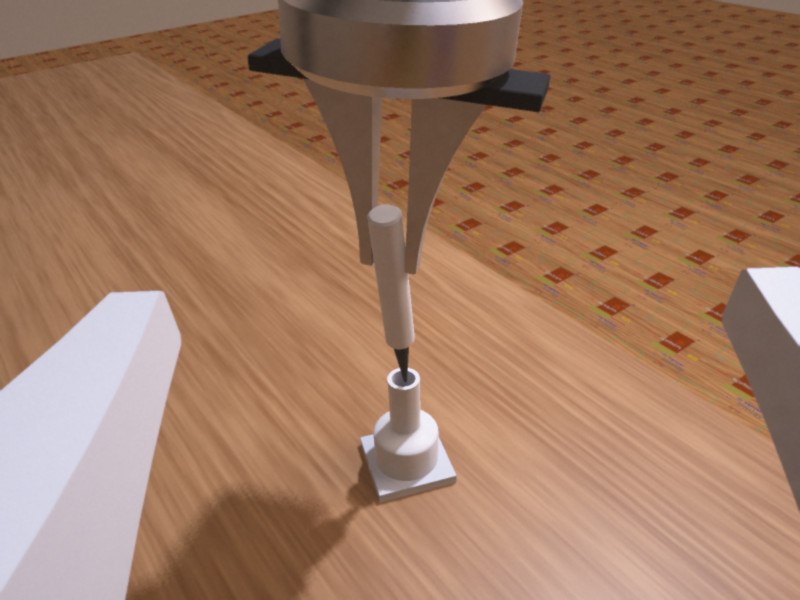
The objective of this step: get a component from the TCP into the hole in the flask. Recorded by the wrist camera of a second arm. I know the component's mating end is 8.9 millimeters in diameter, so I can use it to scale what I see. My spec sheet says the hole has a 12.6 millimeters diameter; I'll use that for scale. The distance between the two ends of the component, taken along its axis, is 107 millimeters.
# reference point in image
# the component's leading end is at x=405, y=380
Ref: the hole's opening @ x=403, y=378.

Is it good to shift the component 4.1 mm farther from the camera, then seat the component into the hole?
No. Tilt the component's tail end 3 deg right and 9 deg farther from the camera, pivoting on its lower end. Then make that move, and guide it straight in.
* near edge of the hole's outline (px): x=403, y=386
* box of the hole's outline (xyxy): [391, 370, 415, 386]
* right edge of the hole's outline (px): x=415, y=377
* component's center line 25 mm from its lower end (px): x=401, y=348
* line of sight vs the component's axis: 38 deg
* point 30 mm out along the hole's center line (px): x=401, y=332
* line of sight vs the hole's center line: 48 deg
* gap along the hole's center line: 2.0 mm
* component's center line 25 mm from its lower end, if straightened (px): x=403, y=342
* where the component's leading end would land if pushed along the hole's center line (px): x=405, y=383
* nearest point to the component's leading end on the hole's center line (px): x=403, y=375
